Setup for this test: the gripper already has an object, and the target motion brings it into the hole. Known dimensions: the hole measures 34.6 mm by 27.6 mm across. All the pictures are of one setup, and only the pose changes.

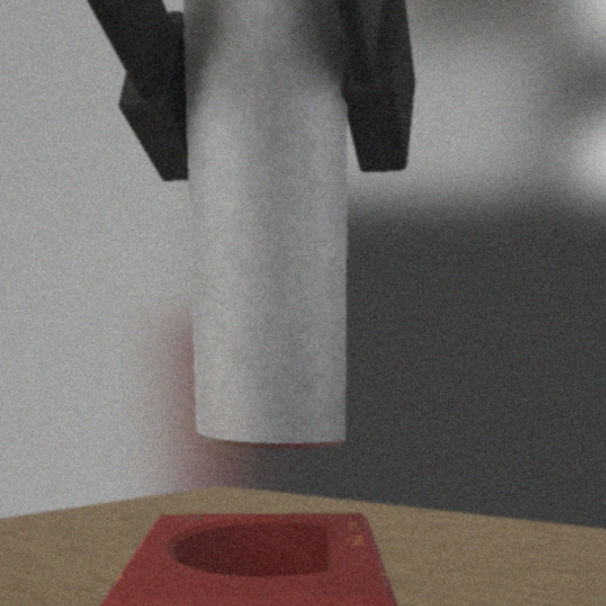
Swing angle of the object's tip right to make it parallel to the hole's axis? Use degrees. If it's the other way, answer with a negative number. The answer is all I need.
0
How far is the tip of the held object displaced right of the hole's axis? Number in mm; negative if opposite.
+3.2
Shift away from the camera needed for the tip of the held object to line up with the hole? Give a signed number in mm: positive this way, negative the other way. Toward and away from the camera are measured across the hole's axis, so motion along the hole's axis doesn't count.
-5.4
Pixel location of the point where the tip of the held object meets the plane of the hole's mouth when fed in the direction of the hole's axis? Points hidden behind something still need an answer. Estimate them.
[289, 534]

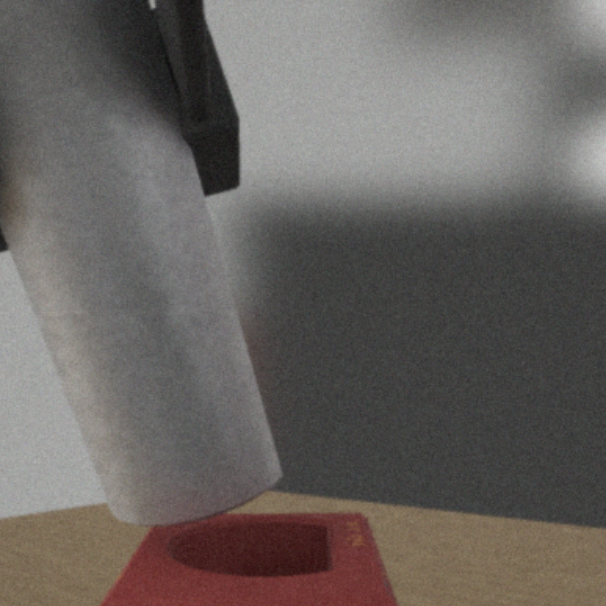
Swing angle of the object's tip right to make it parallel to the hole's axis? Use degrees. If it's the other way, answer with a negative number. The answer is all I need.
-15
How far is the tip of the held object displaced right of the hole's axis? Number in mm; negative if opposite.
-11.5
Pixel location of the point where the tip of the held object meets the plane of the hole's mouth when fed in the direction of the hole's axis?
[205, 544]

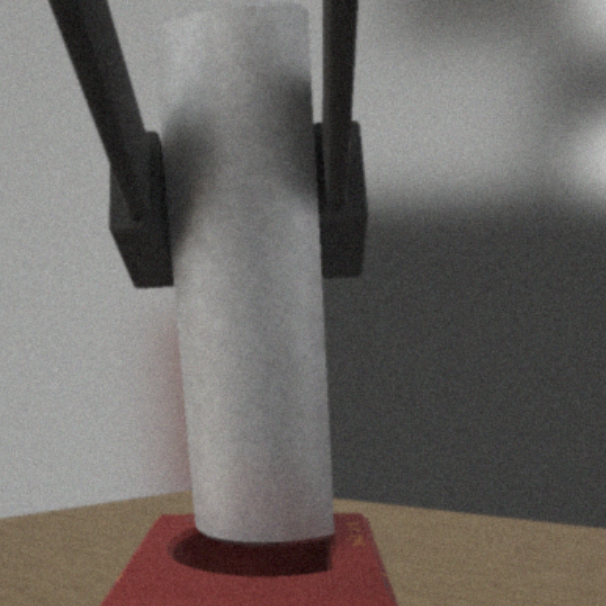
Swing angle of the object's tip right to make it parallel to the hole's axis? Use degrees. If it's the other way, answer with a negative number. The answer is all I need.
-3
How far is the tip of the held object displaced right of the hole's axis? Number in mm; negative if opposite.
+2.0
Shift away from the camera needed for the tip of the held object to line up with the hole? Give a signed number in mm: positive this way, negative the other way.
-10.7
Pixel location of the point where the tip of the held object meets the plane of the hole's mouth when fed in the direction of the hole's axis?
[282, 526]

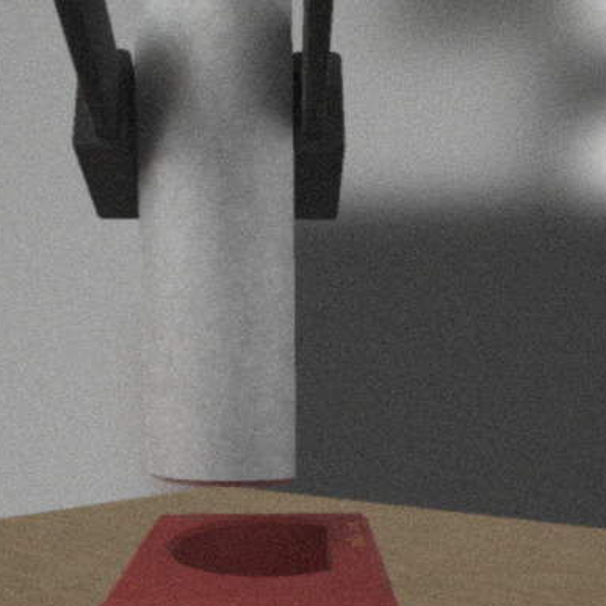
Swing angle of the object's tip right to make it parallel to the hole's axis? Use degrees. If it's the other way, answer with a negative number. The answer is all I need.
0
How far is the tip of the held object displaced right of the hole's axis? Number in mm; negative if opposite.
-5.1
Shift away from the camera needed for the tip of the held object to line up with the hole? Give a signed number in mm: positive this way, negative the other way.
-3.2
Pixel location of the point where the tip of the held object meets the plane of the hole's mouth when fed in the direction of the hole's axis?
[242, 538]

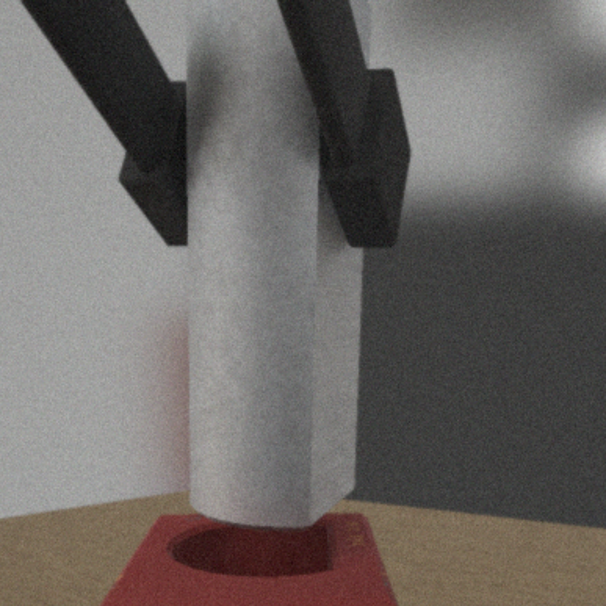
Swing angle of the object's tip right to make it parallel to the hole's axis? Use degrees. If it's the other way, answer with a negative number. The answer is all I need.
+1
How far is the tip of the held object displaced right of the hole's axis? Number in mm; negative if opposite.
+2.2
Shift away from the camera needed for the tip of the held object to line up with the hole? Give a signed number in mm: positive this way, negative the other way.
-1.4
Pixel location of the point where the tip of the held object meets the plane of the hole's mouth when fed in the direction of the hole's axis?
[283, 540]

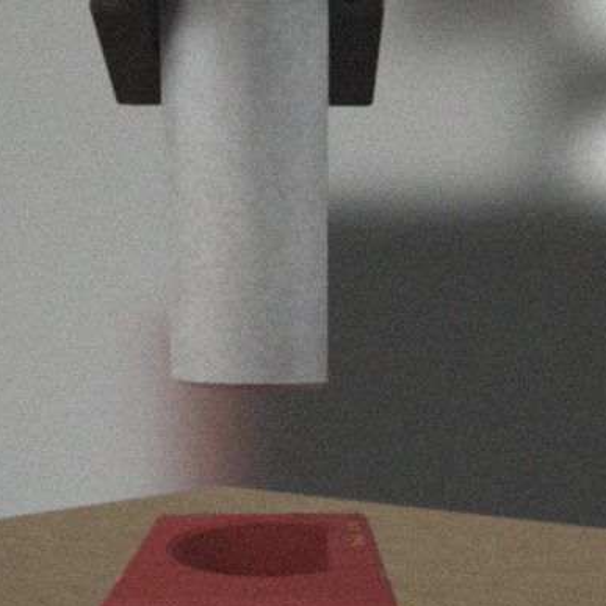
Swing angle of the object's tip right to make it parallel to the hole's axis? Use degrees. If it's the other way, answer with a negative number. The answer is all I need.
0
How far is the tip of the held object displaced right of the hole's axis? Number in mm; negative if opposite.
0.0
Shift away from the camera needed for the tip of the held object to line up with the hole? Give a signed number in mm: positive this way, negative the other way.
0.0
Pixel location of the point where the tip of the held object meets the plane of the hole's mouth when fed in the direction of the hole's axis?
[271, 542]

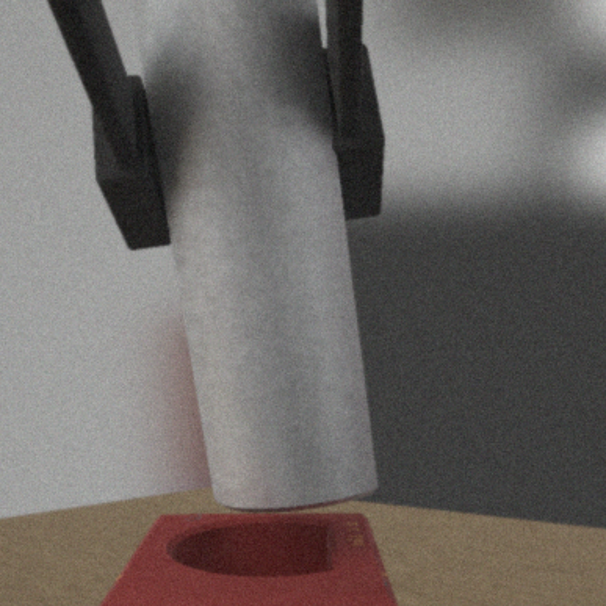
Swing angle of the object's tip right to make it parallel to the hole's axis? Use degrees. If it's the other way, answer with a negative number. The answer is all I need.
-8
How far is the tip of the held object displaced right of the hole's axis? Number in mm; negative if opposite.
+6.3
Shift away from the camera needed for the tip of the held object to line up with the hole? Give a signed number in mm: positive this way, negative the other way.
-1.9
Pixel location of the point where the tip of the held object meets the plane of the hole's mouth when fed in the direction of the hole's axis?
[306, 539]

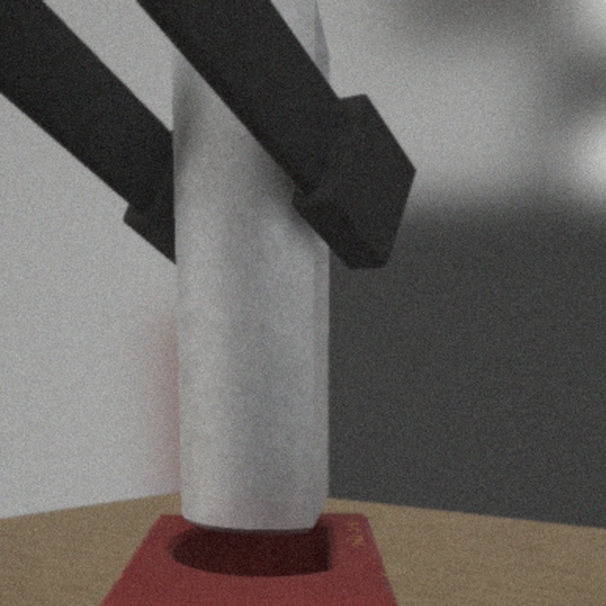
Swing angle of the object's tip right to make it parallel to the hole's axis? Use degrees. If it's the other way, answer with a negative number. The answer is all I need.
0
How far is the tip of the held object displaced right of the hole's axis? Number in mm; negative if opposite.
0.0
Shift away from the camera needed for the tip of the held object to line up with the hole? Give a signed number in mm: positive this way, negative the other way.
-6.8
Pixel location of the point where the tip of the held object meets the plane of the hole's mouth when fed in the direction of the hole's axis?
[271, 532]
